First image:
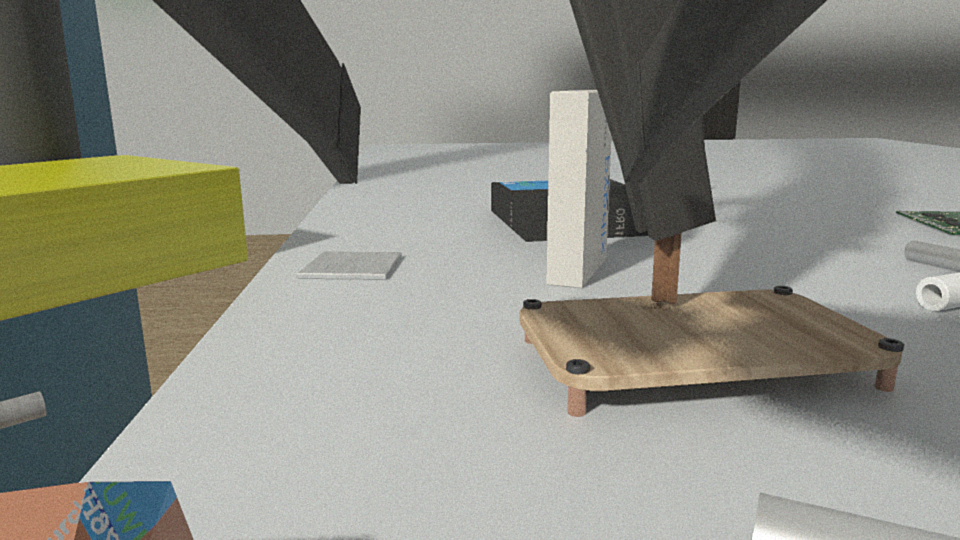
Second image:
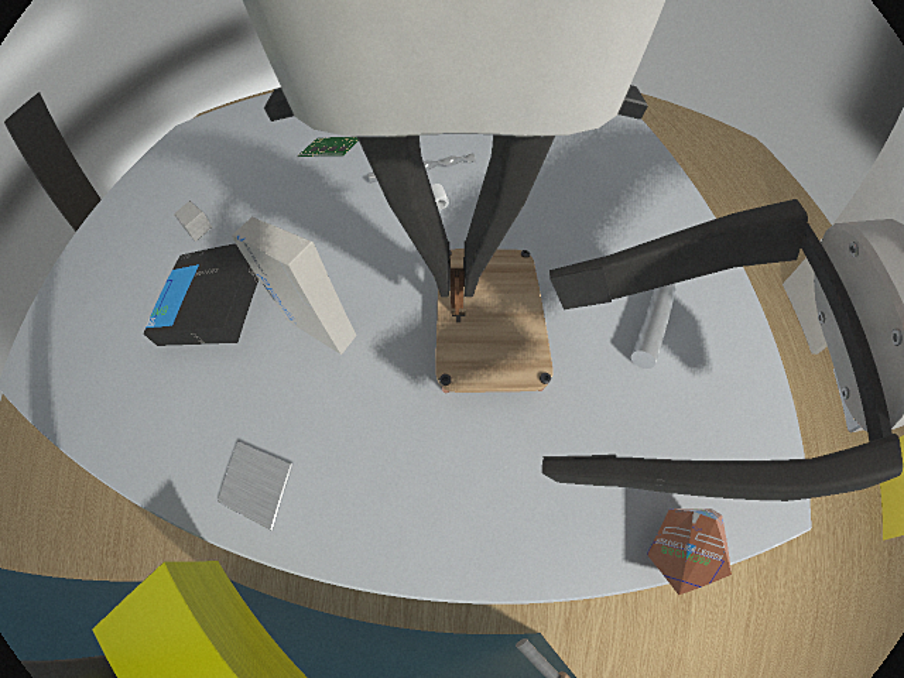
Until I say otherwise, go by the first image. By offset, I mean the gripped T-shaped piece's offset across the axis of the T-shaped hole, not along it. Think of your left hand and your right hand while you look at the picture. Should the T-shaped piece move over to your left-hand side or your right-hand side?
It should move over to the left-hand side.

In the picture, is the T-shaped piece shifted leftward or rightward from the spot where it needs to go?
It's shifted rightward.

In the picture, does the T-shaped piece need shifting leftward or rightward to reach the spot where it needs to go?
It needs shifting leftward.

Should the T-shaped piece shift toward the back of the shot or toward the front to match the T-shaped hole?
Toward the front

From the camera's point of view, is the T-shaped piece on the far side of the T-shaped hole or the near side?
The far side
